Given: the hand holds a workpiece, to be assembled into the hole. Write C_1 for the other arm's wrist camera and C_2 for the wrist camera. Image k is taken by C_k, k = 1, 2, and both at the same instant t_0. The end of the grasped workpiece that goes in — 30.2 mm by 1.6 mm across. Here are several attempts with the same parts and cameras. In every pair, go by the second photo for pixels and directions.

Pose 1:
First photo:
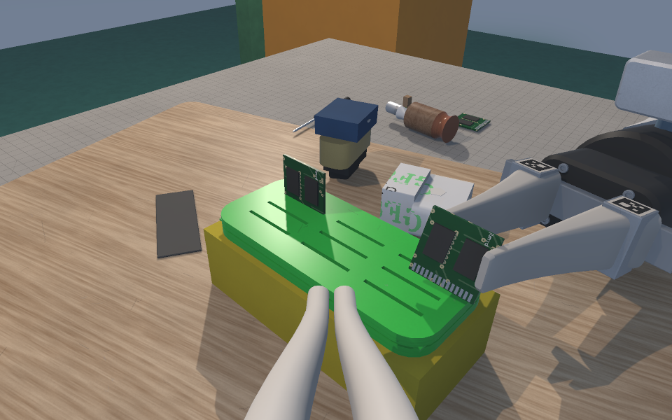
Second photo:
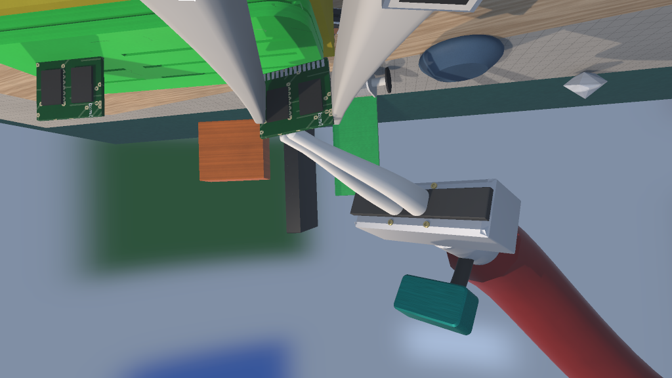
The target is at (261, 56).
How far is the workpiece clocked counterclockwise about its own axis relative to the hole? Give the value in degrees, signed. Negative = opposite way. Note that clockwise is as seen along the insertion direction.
+7
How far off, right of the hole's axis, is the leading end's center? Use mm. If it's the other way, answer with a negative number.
+13.2
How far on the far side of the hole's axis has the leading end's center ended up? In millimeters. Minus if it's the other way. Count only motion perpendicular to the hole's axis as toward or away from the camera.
-4.6
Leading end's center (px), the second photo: (293, 67)
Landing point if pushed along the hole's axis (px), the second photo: (293, 52)
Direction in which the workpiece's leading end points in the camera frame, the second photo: [-0.07, -0.94, 0.34]

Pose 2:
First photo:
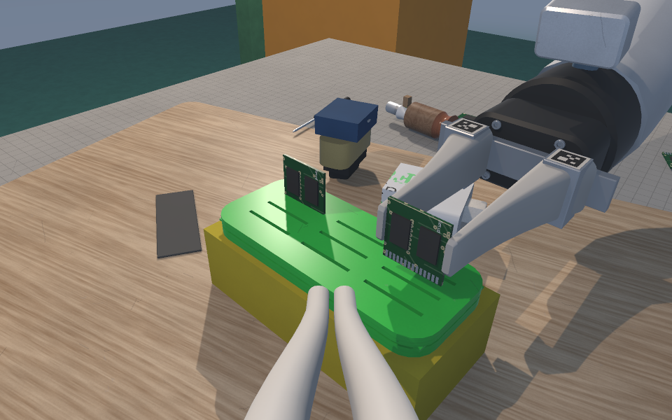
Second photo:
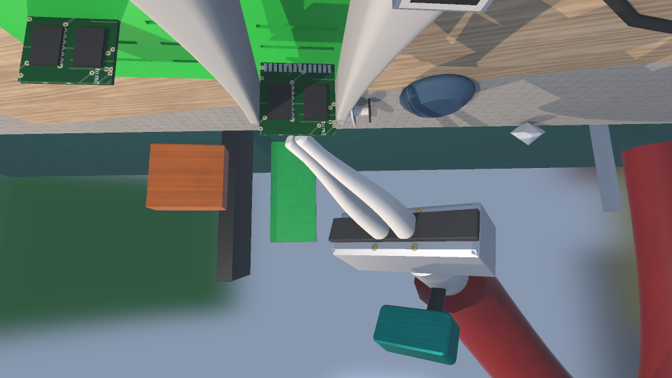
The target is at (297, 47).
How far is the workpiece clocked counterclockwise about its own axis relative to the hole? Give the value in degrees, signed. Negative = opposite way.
0
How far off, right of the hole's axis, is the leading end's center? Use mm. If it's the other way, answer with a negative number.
0.0
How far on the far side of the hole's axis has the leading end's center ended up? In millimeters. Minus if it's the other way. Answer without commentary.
0.0
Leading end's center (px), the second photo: (297, 64)
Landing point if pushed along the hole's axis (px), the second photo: (297, 47)
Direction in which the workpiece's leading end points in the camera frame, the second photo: [-0.02, -0.98, 0.17]

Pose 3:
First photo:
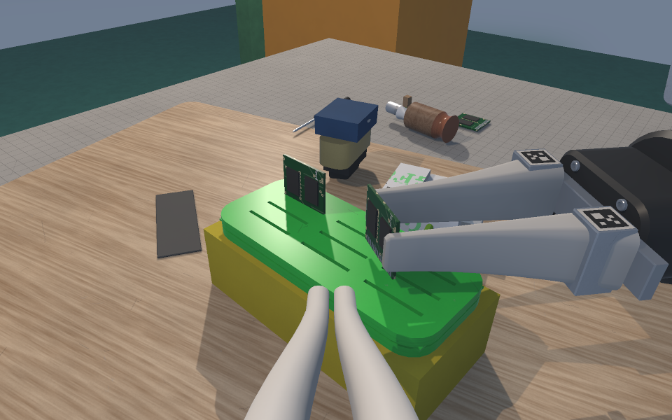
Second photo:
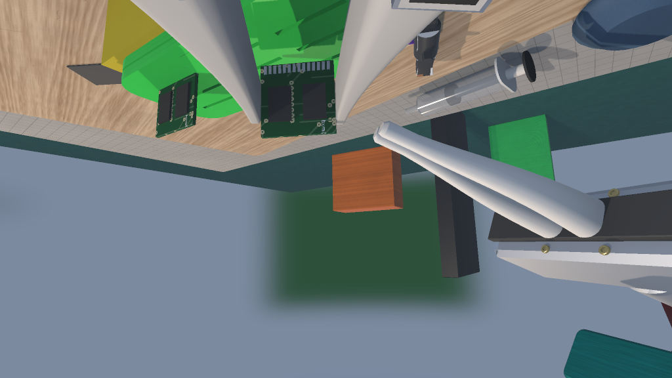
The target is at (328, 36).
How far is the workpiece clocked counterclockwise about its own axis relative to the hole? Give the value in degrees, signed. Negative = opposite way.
-28
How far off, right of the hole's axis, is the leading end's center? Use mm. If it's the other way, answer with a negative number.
-12.7
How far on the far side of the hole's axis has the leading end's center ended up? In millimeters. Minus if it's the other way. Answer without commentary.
+10.6
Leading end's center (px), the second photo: (296, 63)
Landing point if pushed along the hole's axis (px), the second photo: (296, 52)
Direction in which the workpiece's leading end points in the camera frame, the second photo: [-0.04, -0.99, 0.14]

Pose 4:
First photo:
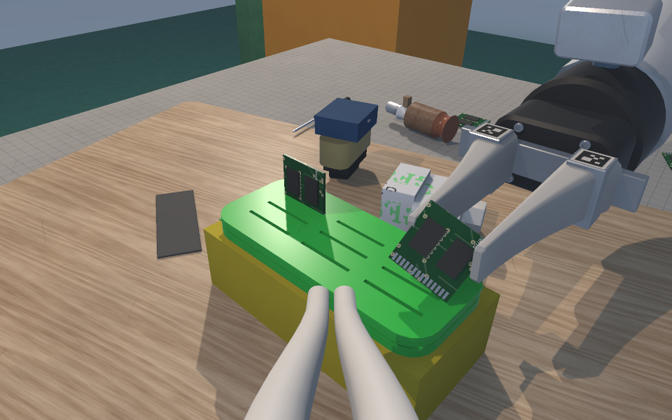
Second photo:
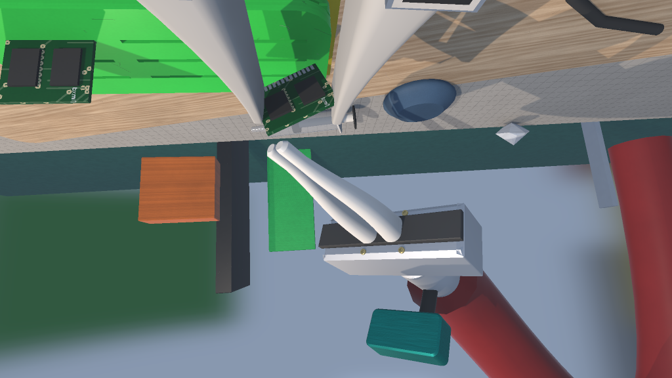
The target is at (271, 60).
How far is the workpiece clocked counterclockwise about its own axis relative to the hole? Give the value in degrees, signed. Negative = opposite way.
+15
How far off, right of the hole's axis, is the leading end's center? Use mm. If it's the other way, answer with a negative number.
+5.4
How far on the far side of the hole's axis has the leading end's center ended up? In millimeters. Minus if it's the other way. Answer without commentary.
+2.9
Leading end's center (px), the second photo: (284, 79)
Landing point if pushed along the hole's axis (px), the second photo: (283, 64)
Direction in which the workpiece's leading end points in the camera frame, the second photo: [-0.33, -0.70, 0.64]
